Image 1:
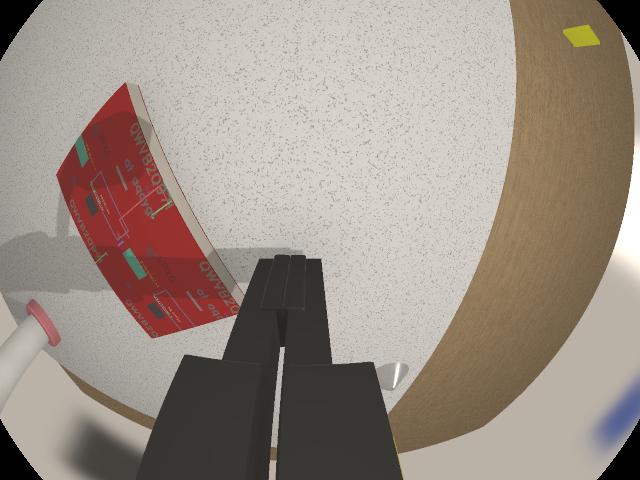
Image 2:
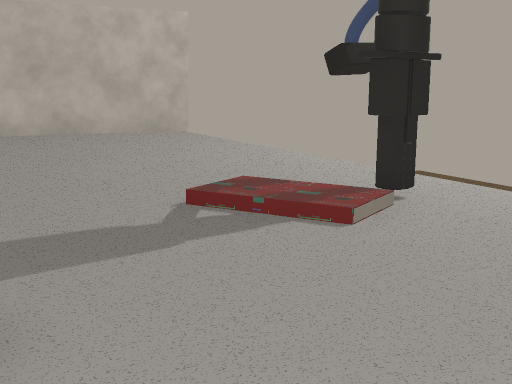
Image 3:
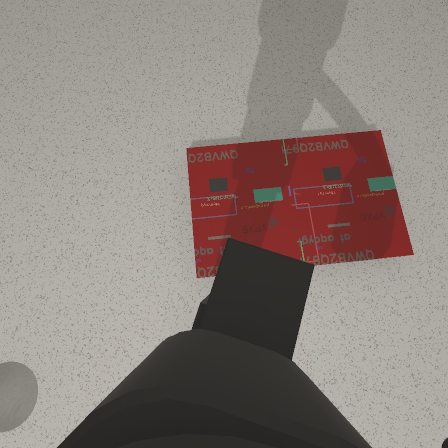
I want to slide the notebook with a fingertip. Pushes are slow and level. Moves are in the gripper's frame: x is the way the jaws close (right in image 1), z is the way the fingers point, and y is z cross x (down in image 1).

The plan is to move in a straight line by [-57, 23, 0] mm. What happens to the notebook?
It slides, and turns clockwise by about 20° (seen from above).

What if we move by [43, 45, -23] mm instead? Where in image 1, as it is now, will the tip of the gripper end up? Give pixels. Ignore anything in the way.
[366, 356]

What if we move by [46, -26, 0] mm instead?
[379, 228]

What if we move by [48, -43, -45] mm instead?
[431, 225]
